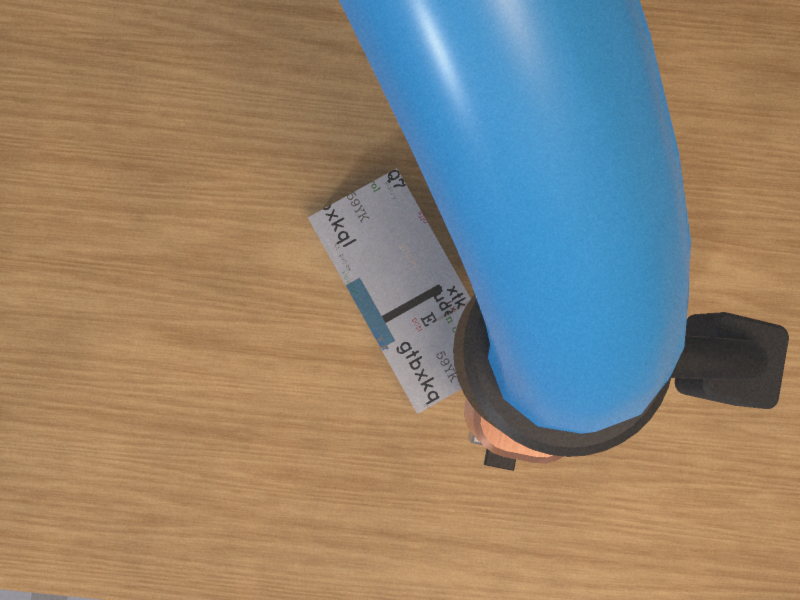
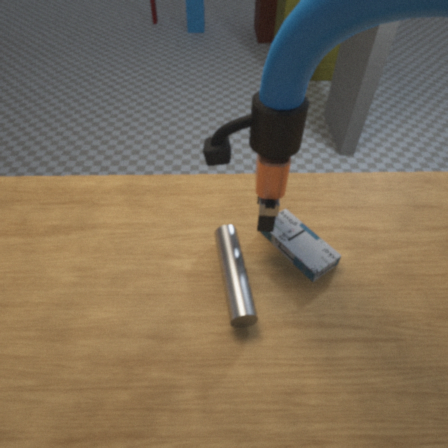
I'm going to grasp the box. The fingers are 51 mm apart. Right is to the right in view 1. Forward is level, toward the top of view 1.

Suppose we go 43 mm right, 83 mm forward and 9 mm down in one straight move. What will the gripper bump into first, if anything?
The solid steel rod
